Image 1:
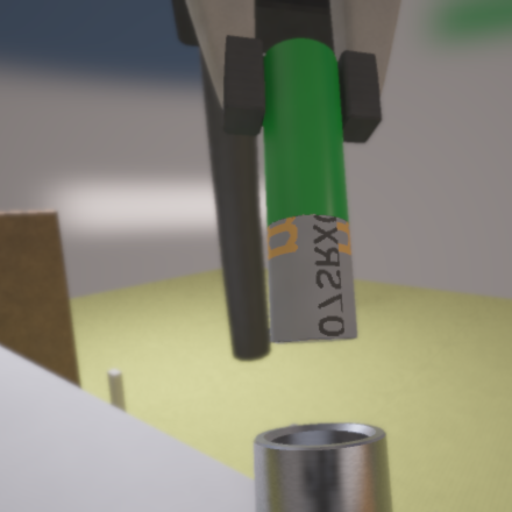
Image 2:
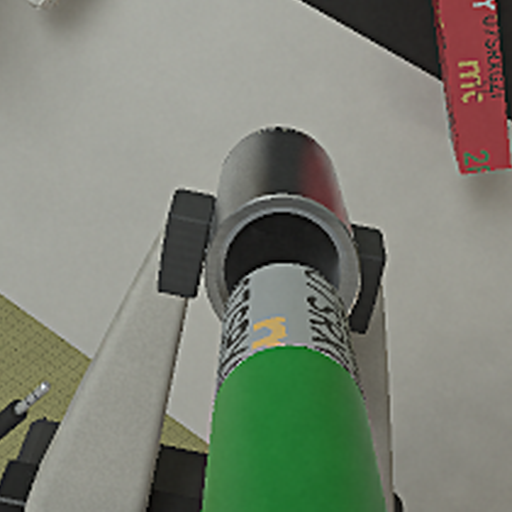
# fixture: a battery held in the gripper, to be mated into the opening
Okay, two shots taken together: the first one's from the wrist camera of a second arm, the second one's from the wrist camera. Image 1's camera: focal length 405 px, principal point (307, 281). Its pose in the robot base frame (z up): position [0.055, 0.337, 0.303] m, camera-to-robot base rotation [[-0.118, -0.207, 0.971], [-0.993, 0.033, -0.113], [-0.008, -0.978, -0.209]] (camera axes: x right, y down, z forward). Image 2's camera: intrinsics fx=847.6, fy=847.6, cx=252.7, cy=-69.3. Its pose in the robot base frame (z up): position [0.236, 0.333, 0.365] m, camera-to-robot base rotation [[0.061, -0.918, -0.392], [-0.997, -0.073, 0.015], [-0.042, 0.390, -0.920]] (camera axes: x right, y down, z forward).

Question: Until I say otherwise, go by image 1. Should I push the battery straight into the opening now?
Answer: Yes. It's lined up and straight, so push it straight in.

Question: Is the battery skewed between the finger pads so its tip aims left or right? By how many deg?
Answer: 0 deg
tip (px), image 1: (314, 341)
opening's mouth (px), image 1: (319, 432)
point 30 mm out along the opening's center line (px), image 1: (311, 286)
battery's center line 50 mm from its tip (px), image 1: (302, 124)
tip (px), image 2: (284, 324)
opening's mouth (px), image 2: (282, 273)
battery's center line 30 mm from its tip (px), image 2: (290, 451)
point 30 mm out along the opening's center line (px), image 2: (286, 366)
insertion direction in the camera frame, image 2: [0.01, -0.01, 1.00]
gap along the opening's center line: 18.2 mm
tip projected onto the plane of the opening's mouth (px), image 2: (282, 273)
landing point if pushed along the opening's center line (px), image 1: (319, 432)
